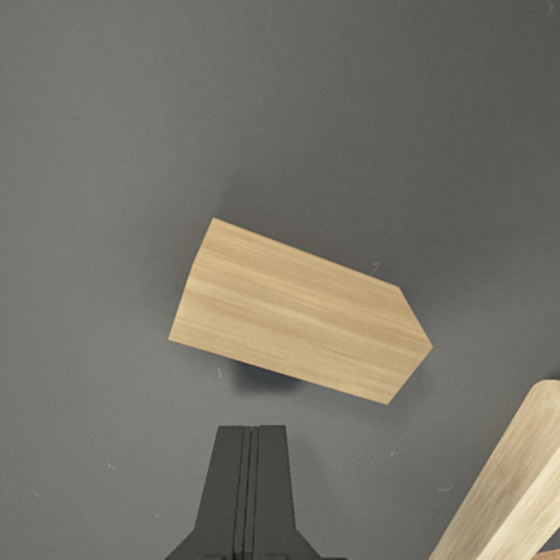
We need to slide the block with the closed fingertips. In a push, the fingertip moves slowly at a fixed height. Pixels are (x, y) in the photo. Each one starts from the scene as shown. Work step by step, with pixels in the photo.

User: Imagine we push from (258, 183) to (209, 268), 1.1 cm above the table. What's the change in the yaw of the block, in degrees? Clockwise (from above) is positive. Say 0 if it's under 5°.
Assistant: Center of mass: (298, 309)
Looking along the push, its line passes 2.8 cm right of the center of mass.
Pushing on the right turns it counterclockwise.
Answer: -25

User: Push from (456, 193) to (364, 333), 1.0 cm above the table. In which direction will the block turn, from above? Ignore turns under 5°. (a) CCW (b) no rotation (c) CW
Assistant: Center of mass: (298, 309)
Looking along the push, its line passes 2.6 cm left of the center of mass.
Pushing on the left turns it clockwise.
Answer: c

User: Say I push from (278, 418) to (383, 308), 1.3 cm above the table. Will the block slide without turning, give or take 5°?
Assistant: Center of mass: (298, 309)
Looking along the push, its line passes 2.3 cm right of the center of mass.
Pushing on the right turns it counterclockwise.
Answer: No

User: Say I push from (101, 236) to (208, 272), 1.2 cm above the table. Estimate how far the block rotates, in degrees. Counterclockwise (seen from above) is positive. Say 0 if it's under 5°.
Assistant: Center of mass: (298, 309)
The line of the push goes through the center of mass.
That leaves almost no lever to turn it.
Answer: 0

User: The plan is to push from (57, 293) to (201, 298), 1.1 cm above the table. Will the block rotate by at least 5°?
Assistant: Center of mass: (298, 309)
The line of the push goes through the center of mass.
That leaves almost no lever to turn it.
Answer: No.

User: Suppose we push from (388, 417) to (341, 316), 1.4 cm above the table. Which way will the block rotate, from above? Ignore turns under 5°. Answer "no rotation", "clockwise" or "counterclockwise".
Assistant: Center of mass: (298, 309)
Looking along the push, its line passes 1.0 cm right of the center of mass.
Pushing on the right turns it counterclockwise.
Answer: counterclockwise

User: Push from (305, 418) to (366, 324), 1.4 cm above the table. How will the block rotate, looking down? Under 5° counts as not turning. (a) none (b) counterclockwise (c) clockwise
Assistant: Center of mass: (298, 309)
Looking along the push, its line passes 2.2 cm right of the center of mass.
Pushing on the right turns it counterclockwise.
Answer: b

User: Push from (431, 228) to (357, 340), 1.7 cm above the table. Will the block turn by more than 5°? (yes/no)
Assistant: Center of mass: (298, 309)
Looking along the push, its line passes 2.1 cm left of the center of mass.
Pushing on the left turns it clockwise.
Answer: yes
